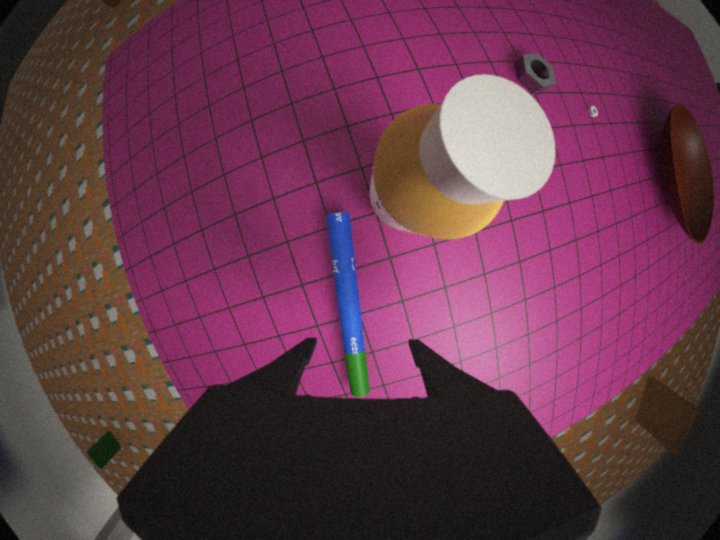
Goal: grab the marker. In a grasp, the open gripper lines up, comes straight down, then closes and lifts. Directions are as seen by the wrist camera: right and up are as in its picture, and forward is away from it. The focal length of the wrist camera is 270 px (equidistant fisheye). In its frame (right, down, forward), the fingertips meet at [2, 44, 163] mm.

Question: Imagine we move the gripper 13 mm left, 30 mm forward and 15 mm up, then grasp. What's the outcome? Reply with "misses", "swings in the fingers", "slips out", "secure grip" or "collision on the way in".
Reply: secure grip

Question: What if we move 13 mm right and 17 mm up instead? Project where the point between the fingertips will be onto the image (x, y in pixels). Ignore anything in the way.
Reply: [384, 314]

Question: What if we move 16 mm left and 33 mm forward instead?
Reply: [341, 329]

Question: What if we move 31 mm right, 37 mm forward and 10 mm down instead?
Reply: [403, 340]
